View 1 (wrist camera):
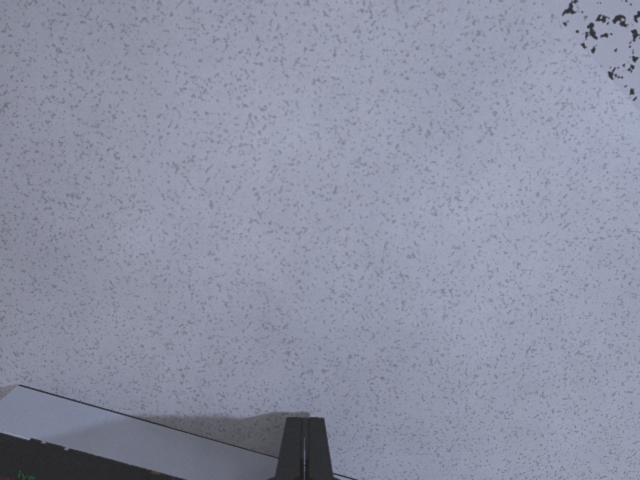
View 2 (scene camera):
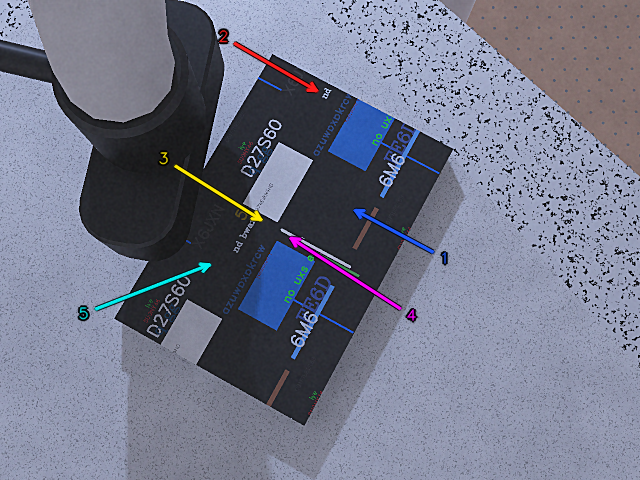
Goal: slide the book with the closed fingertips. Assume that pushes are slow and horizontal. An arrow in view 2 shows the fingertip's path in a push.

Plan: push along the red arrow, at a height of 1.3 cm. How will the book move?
It slides, and turns clockwise by about 15° (seen from above).
